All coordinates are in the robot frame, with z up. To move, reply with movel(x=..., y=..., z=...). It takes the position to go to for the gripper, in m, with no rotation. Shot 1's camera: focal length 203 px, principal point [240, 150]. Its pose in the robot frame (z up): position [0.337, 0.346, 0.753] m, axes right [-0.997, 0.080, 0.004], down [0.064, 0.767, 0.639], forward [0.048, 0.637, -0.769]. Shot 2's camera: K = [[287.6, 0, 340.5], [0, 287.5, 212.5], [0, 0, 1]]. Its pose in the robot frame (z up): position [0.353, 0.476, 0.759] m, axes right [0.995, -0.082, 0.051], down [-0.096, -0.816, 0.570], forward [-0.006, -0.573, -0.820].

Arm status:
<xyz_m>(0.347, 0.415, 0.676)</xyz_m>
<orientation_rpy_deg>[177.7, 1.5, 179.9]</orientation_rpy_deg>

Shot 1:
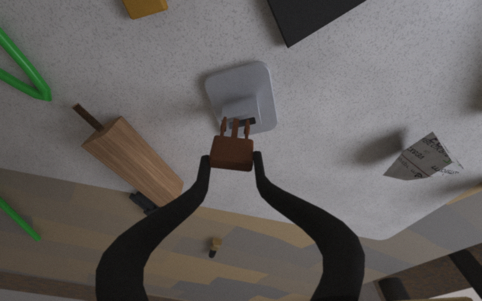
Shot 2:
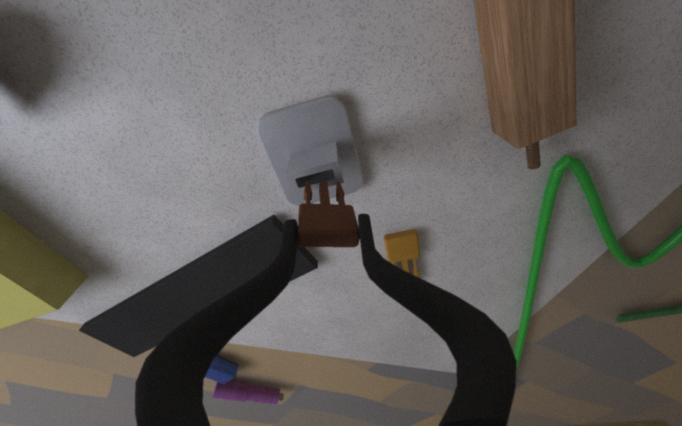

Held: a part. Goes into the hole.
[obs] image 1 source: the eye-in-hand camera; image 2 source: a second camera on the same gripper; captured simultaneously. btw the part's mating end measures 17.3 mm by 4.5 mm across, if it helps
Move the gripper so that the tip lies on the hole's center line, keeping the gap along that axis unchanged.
movel(x=0.344, y=0.418, z=0.676)
